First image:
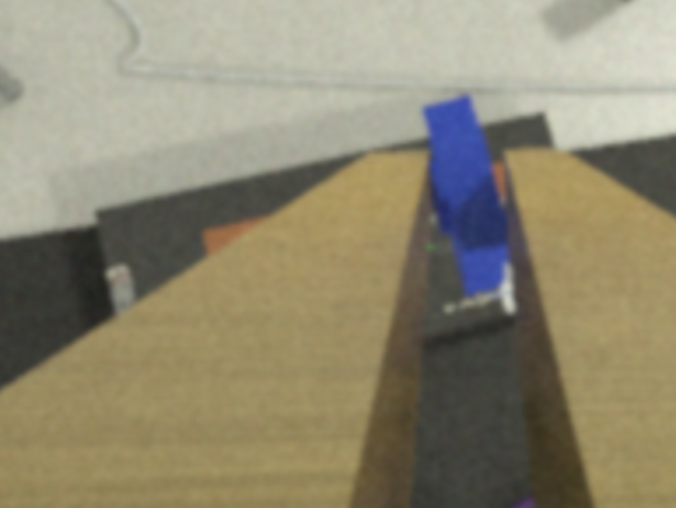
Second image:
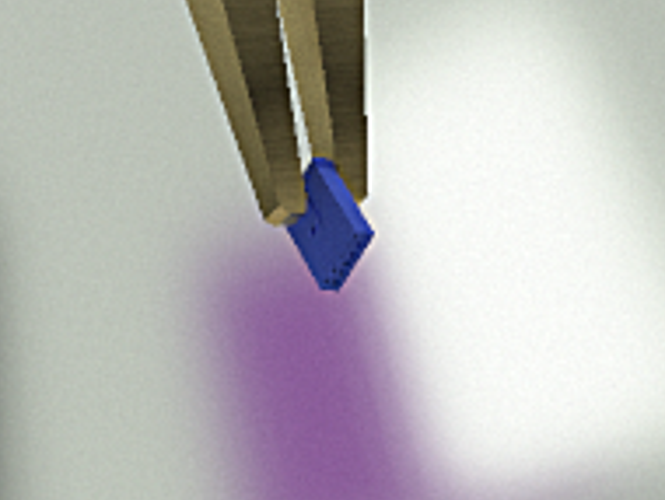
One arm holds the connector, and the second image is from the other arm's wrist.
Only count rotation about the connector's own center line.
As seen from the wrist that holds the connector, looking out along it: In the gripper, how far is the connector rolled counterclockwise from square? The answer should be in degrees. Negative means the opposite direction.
15
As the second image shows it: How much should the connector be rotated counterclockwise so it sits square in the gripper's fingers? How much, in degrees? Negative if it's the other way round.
15
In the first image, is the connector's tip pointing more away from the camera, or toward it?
away
